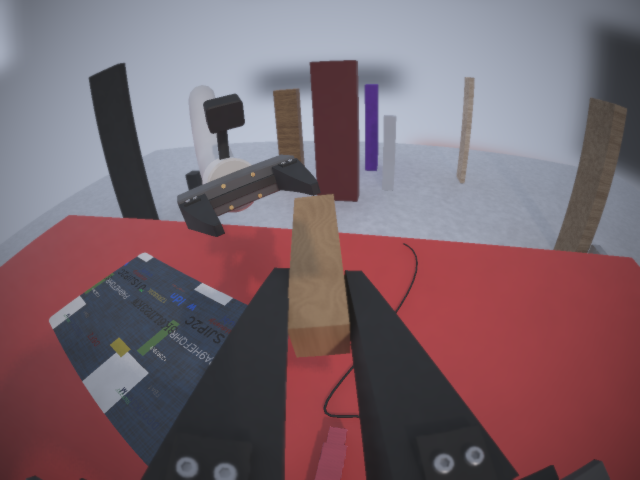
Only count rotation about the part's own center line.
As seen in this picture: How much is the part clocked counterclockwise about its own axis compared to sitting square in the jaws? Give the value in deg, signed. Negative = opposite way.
10.3

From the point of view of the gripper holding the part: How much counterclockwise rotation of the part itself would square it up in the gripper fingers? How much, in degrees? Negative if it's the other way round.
-10.3

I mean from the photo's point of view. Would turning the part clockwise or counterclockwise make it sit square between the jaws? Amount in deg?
Clockwise, 10.3°

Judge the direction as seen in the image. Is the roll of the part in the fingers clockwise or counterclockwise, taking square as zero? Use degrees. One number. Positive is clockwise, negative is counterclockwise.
-10.3
